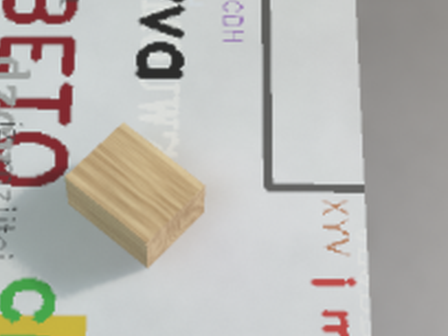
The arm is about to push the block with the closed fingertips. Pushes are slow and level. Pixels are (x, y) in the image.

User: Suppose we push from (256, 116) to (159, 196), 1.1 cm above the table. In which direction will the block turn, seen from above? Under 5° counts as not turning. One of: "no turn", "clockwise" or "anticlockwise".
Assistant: clockwise
